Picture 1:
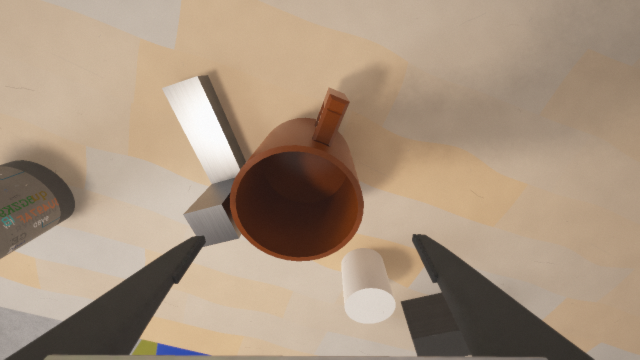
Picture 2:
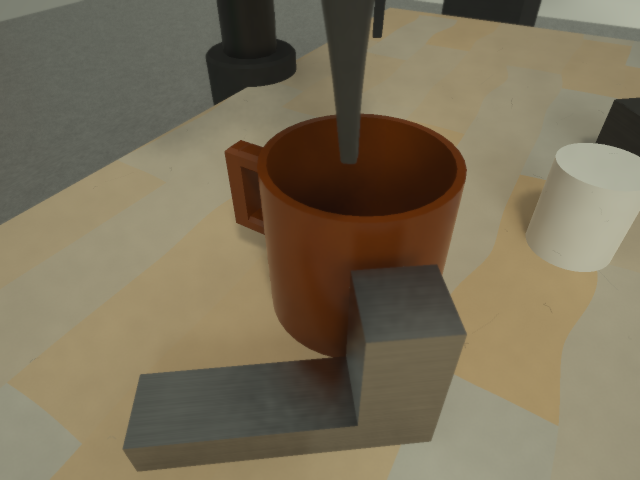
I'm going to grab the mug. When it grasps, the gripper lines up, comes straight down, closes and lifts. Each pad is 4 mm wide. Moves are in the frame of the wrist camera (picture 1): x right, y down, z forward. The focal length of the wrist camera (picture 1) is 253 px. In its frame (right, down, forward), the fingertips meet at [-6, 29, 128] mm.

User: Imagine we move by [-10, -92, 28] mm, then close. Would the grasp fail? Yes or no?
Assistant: Yes

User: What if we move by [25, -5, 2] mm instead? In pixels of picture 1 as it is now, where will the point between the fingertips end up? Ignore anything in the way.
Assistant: [357, 226]

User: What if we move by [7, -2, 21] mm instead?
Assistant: [321, 226]

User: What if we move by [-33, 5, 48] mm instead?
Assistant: [263, 229]

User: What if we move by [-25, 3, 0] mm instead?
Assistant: [259, 243]

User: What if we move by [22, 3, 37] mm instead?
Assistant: [344, 230]

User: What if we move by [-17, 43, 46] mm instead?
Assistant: [285, 284]

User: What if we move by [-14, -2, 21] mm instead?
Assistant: [285, 226]

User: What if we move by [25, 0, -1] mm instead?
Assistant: [357, 238]
